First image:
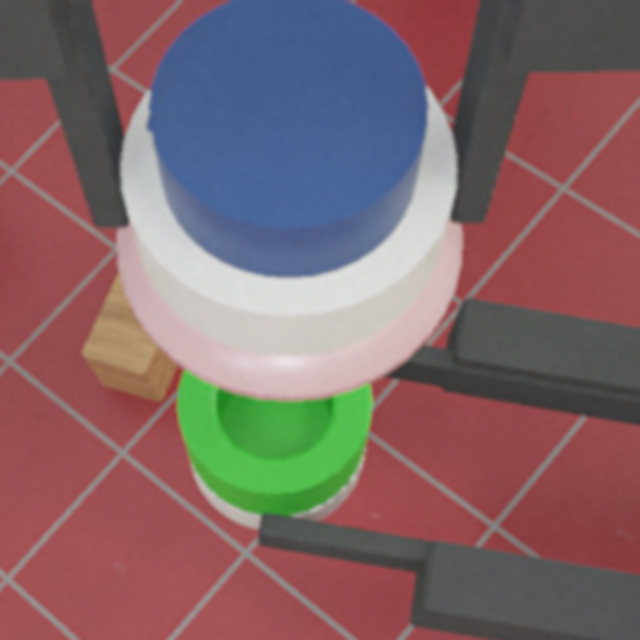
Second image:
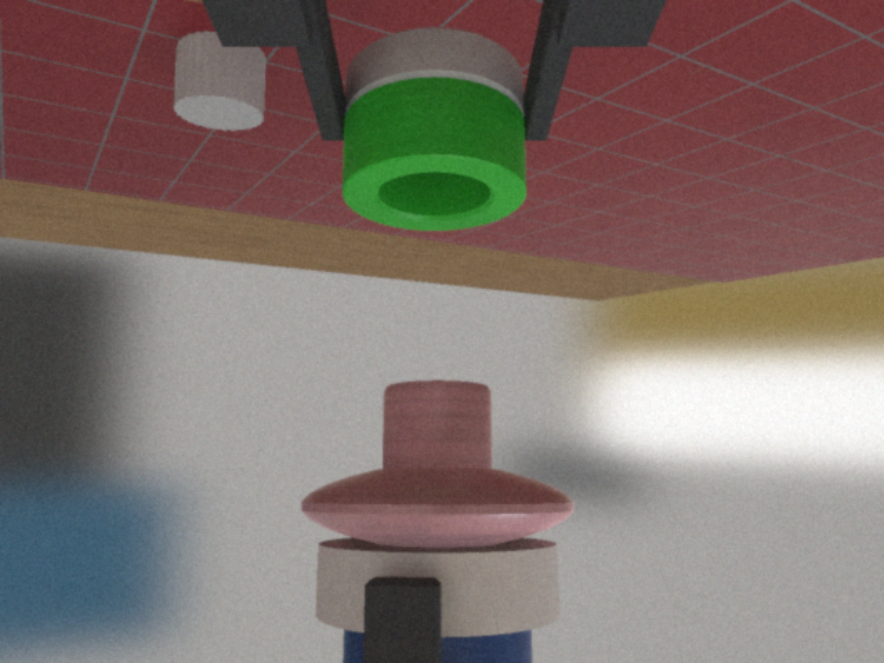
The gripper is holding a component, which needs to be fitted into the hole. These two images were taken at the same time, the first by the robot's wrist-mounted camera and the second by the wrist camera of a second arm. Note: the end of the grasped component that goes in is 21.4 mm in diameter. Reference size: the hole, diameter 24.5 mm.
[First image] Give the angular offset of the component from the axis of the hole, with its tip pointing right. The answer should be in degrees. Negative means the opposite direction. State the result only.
0
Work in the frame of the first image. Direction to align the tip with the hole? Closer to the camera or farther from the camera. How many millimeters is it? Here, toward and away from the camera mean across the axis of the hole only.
farther, 1 mm
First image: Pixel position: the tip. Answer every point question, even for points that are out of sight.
[290, 310]
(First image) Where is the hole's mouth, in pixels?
[274, 400]
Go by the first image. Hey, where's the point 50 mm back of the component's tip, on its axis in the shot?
[288, 124]
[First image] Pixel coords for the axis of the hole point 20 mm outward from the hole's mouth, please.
[272, 359]
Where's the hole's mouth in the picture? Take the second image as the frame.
[434, 198]
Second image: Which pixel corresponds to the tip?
[437, 387]
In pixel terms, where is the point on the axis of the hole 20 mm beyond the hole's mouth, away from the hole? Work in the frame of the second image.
[434, 286]
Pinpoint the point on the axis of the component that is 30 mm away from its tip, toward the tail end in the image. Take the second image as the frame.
[437, 545]
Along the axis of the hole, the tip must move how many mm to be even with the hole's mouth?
42 mm
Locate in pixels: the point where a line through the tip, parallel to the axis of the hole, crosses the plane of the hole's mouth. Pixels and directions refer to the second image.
[437, 191]
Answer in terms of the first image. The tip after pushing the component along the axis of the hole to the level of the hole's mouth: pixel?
[291, 405]
